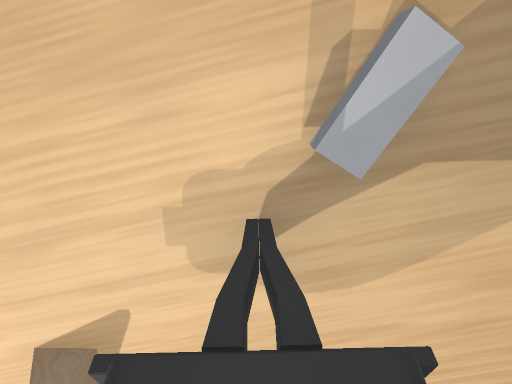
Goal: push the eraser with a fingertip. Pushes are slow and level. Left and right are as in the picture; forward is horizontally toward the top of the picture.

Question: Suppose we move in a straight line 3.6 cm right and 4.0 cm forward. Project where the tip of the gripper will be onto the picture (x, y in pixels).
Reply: [340, 150]

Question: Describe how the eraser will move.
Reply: It slides along with almost no turn.
